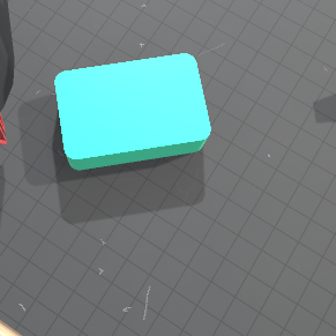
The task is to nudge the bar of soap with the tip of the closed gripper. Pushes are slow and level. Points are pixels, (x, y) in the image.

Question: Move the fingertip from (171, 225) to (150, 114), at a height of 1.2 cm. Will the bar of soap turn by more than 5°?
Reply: Yes.
